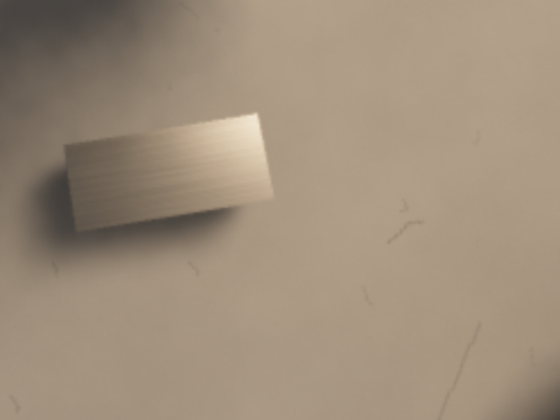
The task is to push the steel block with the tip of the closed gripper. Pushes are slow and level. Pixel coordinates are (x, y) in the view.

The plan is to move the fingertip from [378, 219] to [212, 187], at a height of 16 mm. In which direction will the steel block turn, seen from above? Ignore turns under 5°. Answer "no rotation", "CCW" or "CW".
no rotation
